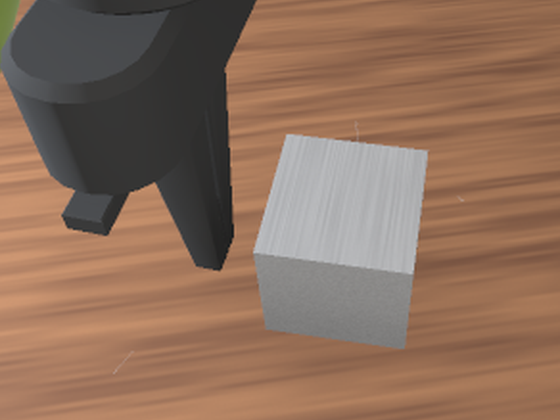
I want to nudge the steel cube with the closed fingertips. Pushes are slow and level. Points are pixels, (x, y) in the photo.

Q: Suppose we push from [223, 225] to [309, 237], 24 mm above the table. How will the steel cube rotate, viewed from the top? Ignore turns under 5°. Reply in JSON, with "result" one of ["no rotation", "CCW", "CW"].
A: {"result": "no rotation"}

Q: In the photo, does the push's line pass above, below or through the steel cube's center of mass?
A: Through it

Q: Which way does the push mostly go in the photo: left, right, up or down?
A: right
